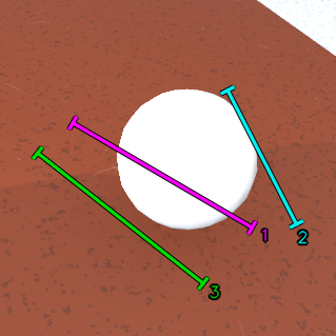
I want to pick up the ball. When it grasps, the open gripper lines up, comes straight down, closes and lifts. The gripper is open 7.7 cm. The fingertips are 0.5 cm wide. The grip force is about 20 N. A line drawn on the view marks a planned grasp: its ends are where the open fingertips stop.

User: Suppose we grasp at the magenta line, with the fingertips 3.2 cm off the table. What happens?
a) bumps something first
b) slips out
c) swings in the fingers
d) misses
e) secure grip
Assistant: b
